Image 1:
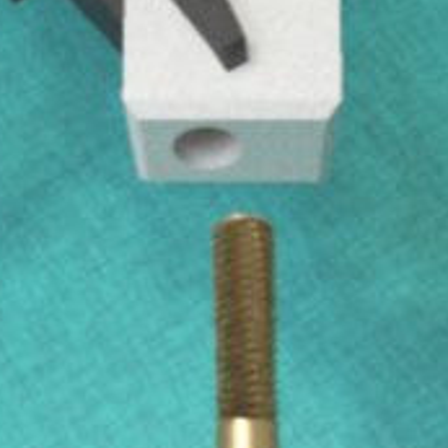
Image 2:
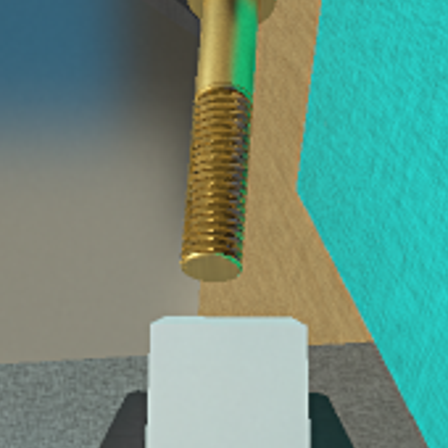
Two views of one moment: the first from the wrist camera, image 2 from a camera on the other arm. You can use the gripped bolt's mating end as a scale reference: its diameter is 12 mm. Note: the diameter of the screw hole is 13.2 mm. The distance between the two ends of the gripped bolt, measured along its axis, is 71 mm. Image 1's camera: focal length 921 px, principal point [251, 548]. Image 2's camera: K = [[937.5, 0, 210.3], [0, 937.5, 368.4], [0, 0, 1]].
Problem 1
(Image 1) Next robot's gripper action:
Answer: Tilt the gripped bolt's rear end 3° closer to the camera, pivoting on its tip. Shift the gripped bolt 6.7 mm left and 2.0 mm farther from the camera. Then slide it straight in.
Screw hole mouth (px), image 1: [207, 148]
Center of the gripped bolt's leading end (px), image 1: [243, 228]
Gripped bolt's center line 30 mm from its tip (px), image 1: [246, 389]
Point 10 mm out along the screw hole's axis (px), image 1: [207, 197]
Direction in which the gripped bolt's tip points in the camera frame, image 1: [-0.02, -0.99, 0.10]
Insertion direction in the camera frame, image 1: [-0.01, -0.99, 0.16]
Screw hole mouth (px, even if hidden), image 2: [220, 343]
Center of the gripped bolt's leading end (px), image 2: [210, 270]
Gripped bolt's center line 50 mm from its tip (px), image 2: [227, 49]
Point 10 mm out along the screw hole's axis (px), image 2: [220, 290]
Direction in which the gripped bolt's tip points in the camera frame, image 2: [-0.07, 0.94, -0.34]
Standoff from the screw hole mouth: 17.2 mm
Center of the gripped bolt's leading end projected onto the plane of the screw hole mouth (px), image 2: [209, 356]
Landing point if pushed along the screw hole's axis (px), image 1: [243, 142]
